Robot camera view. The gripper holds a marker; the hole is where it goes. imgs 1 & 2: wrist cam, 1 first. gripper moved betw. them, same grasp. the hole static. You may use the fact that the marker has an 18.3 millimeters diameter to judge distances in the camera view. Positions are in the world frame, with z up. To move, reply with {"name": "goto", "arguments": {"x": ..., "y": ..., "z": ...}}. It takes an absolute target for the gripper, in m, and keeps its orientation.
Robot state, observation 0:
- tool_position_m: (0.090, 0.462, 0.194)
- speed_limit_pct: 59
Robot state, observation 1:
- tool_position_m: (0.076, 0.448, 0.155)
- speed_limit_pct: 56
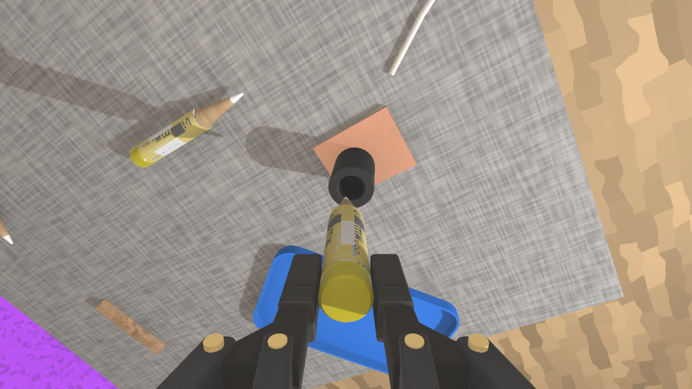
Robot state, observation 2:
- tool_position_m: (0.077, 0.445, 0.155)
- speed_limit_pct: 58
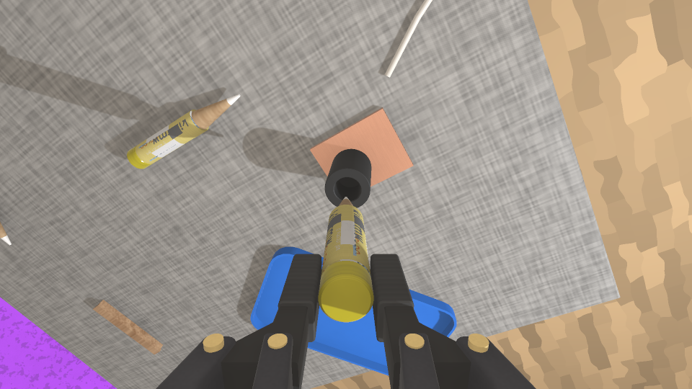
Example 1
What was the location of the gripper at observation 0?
(0.090, 0.462, 0.194)
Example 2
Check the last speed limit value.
58%
